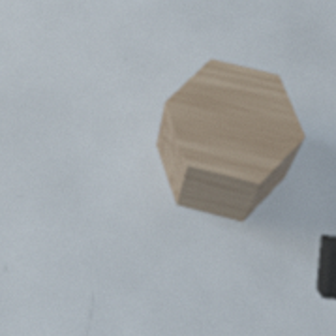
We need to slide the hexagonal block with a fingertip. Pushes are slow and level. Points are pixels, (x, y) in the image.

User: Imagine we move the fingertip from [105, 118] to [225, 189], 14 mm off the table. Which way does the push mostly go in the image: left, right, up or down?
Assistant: right

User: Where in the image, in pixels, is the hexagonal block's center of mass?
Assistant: [226, 141]

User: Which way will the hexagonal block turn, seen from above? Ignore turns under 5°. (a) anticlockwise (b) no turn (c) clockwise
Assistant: a
